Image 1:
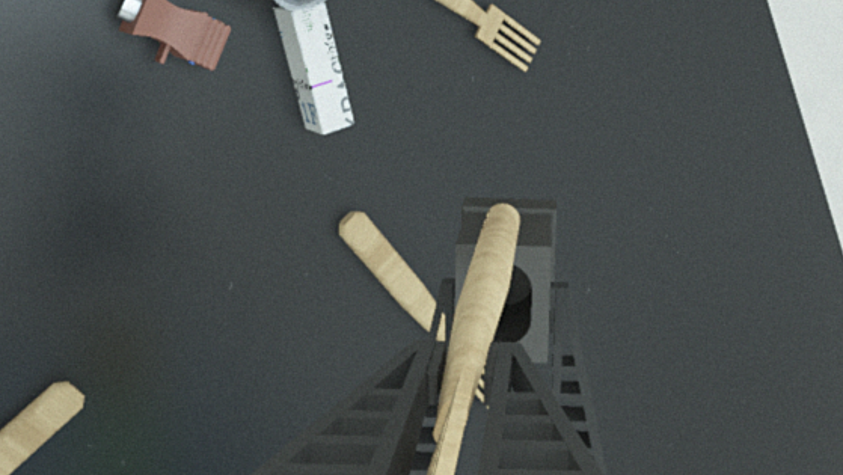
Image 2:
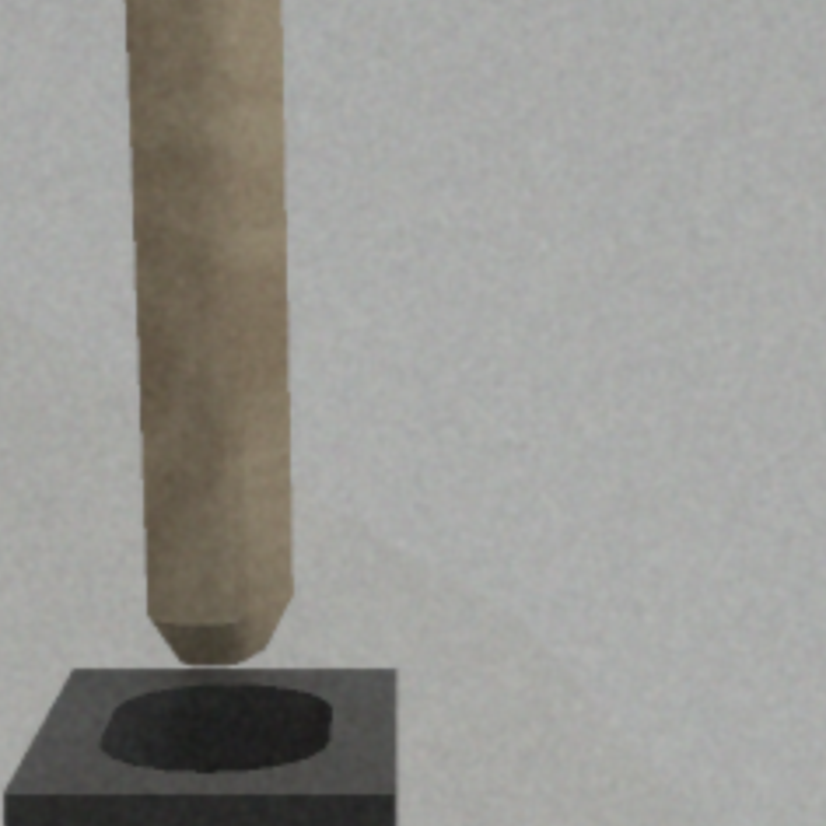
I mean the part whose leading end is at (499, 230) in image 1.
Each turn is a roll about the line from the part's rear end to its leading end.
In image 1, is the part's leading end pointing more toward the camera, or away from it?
away
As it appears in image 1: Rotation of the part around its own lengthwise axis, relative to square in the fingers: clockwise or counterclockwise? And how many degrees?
16.7° clockwise
